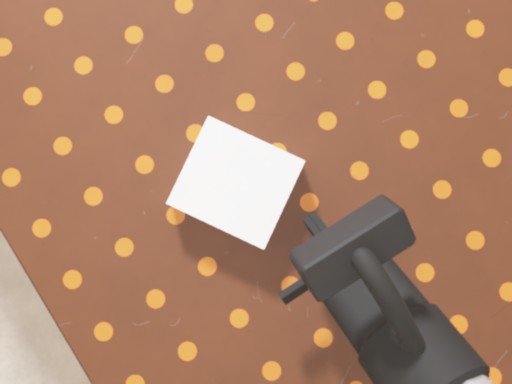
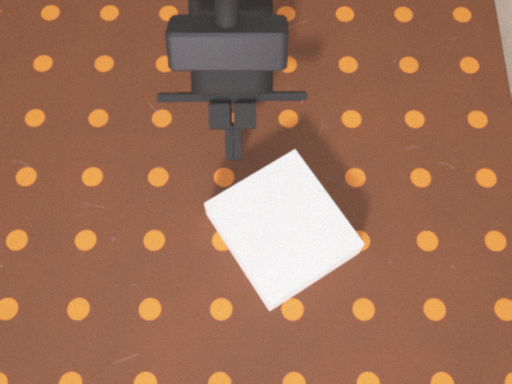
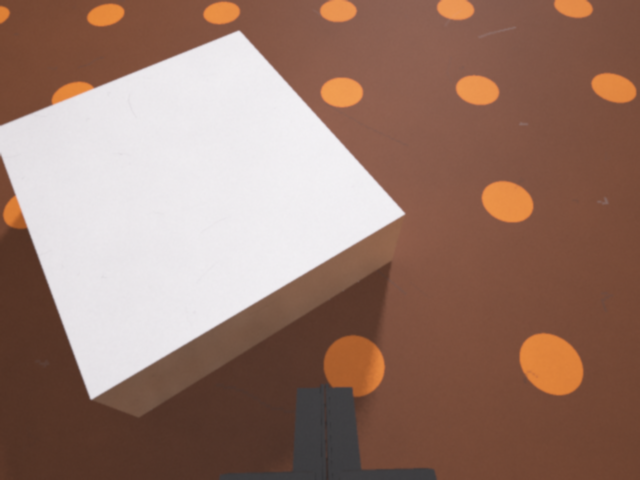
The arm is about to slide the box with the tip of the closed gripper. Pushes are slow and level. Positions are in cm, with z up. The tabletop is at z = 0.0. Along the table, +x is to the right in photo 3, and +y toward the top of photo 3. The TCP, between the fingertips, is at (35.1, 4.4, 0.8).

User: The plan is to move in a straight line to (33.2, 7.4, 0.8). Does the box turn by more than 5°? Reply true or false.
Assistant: false

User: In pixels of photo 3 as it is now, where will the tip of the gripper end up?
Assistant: (249, 282)

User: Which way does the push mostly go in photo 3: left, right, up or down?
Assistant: up

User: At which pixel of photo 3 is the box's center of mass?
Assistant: (196, 196)
